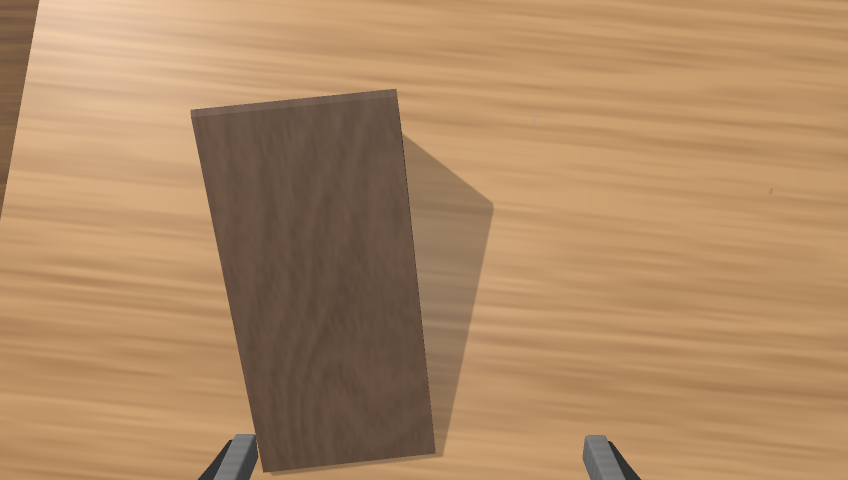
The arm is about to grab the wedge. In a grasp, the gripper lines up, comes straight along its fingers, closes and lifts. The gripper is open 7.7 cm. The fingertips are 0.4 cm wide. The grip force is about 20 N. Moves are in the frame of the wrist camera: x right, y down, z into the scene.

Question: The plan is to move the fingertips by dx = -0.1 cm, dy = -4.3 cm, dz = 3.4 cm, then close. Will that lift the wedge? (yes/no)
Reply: no

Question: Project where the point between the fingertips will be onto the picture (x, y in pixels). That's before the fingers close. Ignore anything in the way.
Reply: [418, 259]

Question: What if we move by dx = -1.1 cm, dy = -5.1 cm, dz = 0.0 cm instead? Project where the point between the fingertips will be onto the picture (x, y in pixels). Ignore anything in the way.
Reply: [372, 229]

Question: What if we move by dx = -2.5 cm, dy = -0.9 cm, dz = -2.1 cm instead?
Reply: [296, 441]

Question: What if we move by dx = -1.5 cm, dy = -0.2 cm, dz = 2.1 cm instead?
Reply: [368, 409]
